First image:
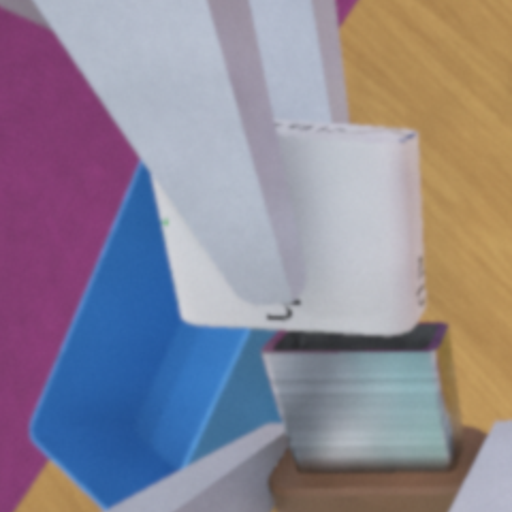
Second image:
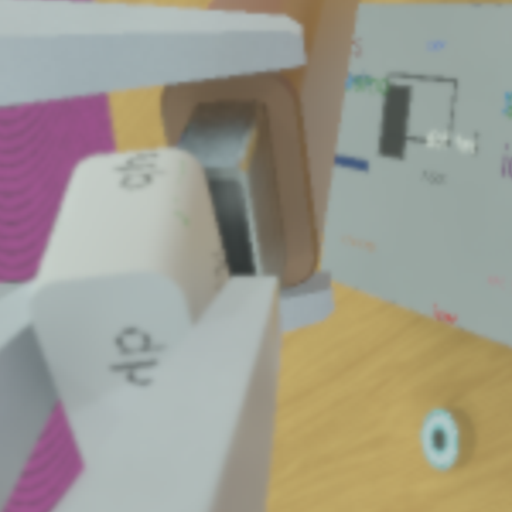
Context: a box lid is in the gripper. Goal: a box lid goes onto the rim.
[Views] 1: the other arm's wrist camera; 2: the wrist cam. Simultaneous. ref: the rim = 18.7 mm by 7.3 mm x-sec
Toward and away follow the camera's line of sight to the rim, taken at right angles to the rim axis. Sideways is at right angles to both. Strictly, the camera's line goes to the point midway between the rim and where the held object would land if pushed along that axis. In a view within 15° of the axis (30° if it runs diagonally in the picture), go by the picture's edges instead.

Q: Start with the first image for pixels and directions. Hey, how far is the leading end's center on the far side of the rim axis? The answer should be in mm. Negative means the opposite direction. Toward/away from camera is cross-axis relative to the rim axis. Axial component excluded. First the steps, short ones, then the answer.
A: The first image: leading end at (310,312), rim at (357,337)
The second image: leading end at (163,262), rim at (218,262)
Let g be the gap along the axis, d the offset away from the first image's camera, and s the offset to the right in the first image
s ≈ -4.0 mm
In the first image it looks 3.2 mm out along the axis: 0.91 g + 0.41 d + 0.01 s = 3.2
In the second image it looks 1.3 mm out along the axis: 0.51 g - 0.62 d + 0.6 s = 1.3
Solving: g = 4.6 mm, d = -2.2 mm
Answer: -2.2
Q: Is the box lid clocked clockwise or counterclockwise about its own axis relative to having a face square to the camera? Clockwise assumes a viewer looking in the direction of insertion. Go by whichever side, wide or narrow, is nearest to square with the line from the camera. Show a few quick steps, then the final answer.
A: Across its leading end, its midline runs from (197,306) to (420,319)
Square to the camera, that would run from (186,319) to (421,306)
So it's rolled about 20° clockwise
Answer: clockwise
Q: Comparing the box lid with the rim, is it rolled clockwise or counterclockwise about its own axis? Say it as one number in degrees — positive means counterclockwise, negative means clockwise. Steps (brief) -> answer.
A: Across its leading end, its midline runs from (197,306) to (420,319)
Matched to the rim, that would run from (199,304) to (419,320)
So it's rolled about 2° counterclockwise
Answer: +2
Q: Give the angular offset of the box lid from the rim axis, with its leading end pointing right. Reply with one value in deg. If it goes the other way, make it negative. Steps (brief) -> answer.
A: Leading end at (310,312)
10 mm back along its center line: (298,212)
If it were straight, that would be at (286,214)
The difference has a component of 12.3 px right
At about 11.49 px/mm, that's 12.3 / 11.49 = 1.1 mm
Its rear end leans asin(1.1 / 10) = 6° that way, so its leading end points left
Answer: -6
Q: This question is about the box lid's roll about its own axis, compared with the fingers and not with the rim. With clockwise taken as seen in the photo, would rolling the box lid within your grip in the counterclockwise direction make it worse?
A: Yes
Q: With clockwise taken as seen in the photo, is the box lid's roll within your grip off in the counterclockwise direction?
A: Yes
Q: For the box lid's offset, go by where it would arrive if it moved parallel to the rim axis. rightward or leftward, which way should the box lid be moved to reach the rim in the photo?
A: rightward
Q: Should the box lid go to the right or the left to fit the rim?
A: It should go to the right.
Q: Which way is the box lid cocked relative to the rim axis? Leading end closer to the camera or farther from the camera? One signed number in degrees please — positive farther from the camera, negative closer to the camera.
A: -2
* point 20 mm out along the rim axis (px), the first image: (316,144)
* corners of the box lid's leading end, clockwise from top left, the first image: (171,325), (220,289), (429,302), (410,338)
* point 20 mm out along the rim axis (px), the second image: (178,393)
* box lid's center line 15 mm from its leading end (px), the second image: (141,375)
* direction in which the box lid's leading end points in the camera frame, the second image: [-0.14, -0.57, 0.81]
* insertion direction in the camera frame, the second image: [-0.07, -0.50, 0.86]
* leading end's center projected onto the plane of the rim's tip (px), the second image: (173,237)
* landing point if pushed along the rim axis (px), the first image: (320,352)
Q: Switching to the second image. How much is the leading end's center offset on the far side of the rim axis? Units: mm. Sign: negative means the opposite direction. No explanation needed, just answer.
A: -1.0
